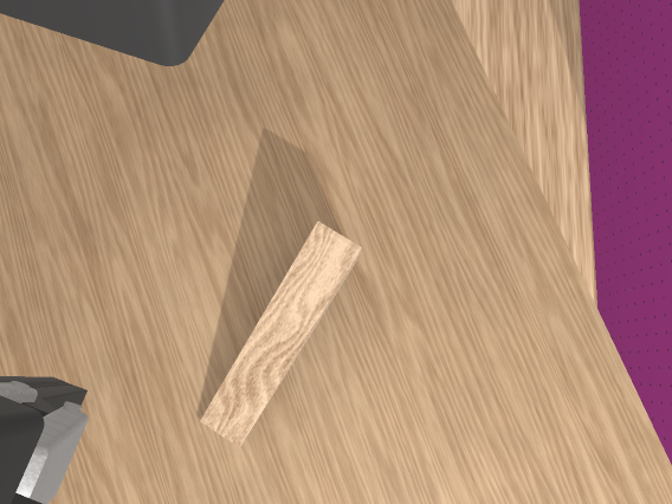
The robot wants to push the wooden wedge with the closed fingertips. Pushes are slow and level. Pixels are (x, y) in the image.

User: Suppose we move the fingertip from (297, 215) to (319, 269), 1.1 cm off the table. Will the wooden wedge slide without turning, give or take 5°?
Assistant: No
